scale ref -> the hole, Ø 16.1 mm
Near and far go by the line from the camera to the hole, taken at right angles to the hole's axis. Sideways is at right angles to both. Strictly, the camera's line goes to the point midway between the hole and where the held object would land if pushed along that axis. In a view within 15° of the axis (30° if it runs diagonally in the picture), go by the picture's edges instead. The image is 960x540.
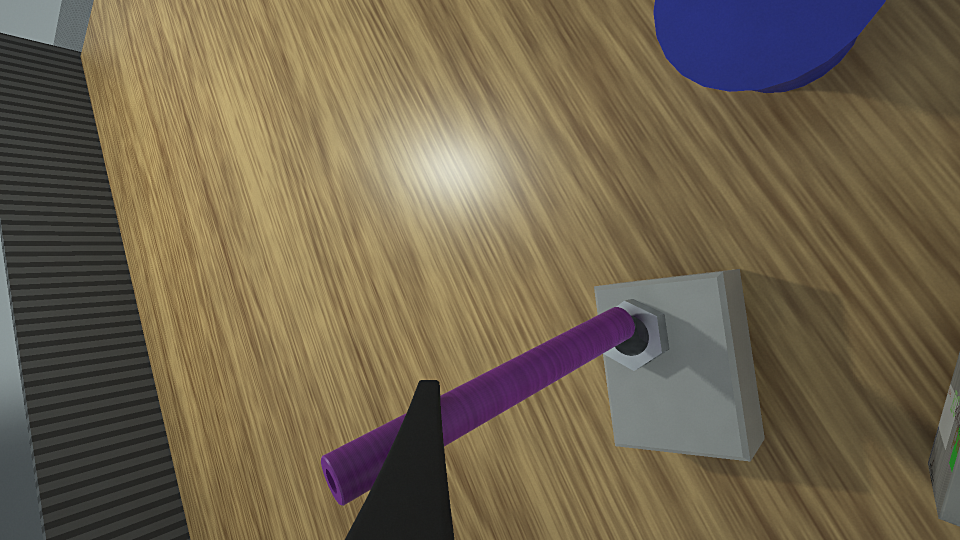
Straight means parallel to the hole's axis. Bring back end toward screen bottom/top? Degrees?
Toward screen top, 8°
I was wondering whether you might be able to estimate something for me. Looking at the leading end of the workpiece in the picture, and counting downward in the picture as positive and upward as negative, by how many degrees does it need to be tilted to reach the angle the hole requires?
+8°
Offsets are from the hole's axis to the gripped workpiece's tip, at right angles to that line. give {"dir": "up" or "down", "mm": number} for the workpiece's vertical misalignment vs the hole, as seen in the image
{"dir": "up", "mm": 5.7}
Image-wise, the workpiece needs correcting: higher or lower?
Lower
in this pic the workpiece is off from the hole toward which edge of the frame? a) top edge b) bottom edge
a
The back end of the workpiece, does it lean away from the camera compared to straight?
Yes
